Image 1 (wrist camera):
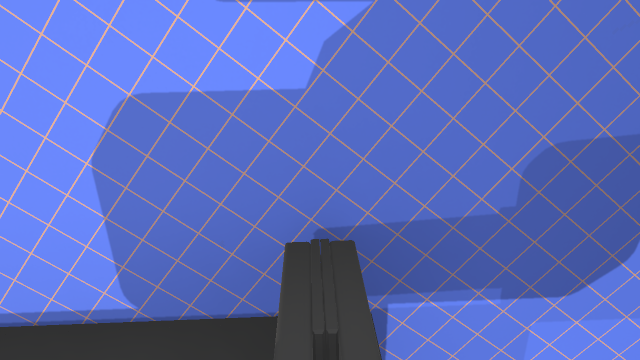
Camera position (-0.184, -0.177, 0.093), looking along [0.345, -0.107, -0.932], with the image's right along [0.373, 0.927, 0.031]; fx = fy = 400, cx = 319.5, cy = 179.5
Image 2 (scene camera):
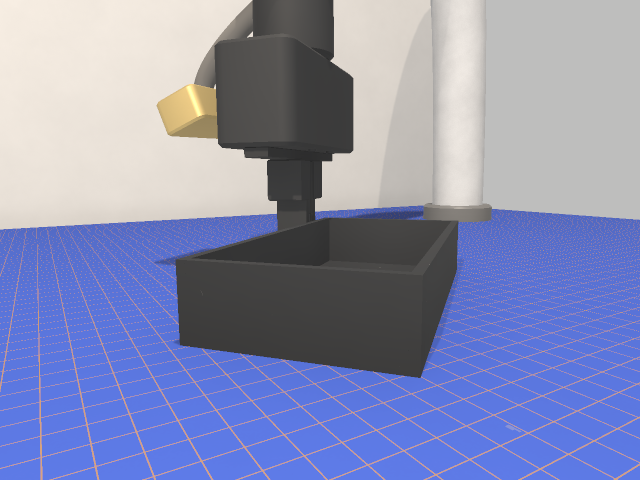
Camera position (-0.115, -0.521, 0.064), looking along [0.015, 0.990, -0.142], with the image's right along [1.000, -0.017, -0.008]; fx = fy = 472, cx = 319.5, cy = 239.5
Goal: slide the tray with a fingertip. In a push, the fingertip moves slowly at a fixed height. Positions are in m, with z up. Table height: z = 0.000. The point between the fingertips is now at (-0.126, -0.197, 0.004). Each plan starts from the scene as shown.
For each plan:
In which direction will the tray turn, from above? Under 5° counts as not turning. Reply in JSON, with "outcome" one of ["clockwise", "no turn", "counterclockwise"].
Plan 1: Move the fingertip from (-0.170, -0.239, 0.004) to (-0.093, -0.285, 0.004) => {"outcome": "no turn"}
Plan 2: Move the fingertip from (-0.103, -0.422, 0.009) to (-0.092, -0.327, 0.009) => {"outcome": "no turn"}
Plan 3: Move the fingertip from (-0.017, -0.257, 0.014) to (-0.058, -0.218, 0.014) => {"outcome": "counterclockwise"}
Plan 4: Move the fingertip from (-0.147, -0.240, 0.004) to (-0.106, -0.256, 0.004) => {"outcome": "clockwise"}
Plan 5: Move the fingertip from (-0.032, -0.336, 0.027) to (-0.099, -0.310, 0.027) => {"outcome": "clockwise"}
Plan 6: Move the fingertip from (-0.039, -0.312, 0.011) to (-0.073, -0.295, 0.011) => {"outcome": "no turn"}
